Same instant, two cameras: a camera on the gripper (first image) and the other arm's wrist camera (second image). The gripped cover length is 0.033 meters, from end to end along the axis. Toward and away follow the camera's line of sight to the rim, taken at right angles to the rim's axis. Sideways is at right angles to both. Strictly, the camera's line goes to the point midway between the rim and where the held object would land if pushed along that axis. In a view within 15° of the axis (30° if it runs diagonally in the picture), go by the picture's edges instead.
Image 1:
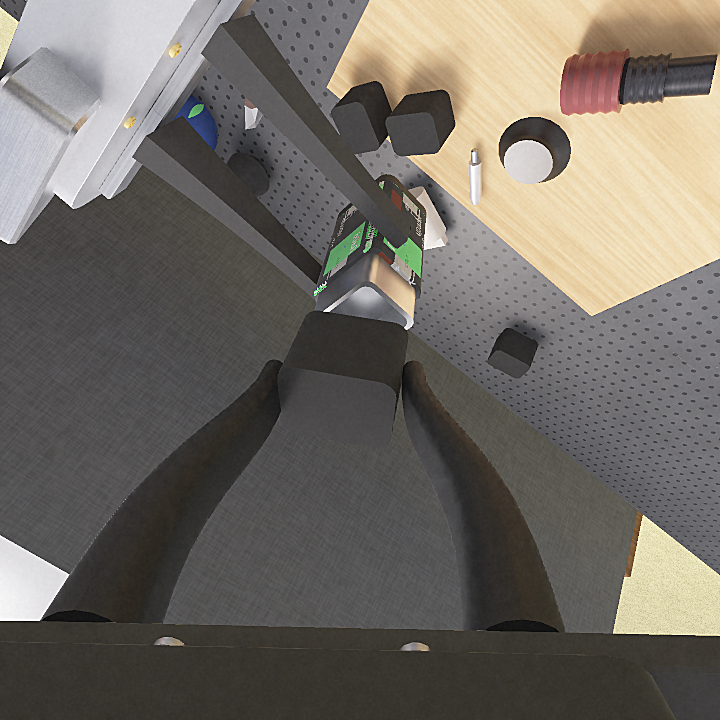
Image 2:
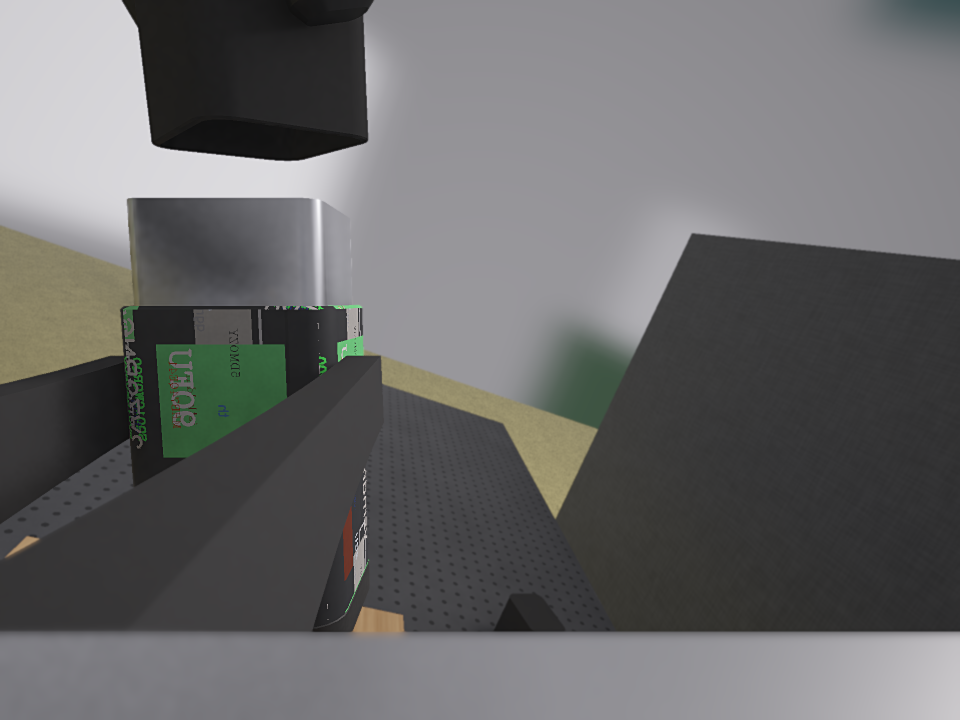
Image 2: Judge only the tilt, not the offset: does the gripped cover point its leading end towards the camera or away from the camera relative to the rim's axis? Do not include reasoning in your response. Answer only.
away

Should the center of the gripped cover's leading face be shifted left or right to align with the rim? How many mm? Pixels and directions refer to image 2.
left, 2.3 mm

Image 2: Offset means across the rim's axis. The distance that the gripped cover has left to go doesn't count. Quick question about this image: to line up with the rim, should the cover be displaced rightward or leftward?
It should be displaced leftward.

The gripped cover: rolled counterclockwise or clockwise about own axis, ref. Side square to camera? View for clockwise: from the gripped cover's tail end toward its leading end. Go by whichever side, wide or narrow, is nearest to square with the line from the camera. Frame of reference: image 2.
counterclockwise

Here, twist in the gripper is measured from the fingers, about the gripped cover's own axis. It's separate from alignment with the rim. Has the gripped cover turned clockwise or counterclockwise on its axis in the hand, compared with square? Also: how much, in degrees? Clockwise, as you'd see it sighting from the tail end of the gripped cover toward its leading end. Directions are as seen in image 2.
clockwise, 4°

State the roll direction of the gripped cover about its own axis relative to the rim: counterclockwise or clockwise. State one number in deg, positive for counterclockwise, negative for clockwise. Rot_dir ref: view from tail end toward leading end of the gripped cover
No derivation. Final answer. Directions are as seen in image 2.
-48

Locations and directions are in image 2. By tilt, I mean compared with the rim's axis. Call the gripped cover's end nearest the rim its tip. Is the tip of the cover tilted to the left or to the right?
The tip is tilted to the right.

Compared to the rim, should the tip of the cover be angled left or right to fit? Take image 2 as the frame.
Left.

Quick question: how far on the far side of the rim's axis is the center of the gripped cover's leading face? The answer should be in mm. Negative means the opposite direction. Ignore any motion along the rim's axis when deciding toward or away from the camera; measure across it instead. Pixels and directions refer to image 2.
+0.1
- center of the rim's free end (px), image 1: [360, 323]
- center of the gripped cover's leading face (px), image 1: [354, 349]
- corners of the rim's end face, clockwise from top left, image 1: [305, 324], [367, 277], [417, 322], [355, 363]
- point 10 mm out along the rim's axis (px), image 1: [357, 340]
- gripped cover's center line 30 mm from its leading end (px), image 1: [337, 403]
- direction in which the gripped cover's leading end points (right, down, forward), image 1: [0.19, -0.64, 0.75]
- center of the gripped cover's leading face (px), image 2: [258, 143]
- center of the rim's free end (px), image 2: [249, 210]
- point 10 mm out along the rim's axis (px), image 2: [247, 159]
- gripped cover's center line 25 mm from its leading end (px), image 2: [247, 7]
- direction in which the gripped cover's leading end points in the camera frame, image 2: [0.00, 0.98, 0.21]
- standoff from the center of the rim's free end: 13.4 mm
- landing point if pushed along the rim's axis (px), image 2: [261, 211]
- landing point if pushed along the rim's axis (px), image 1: [358, 327]

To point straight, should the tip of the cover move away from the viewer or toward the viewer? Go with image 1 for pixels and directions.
toward

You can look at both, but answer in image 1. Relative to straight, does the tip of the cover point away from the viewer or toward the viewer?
away
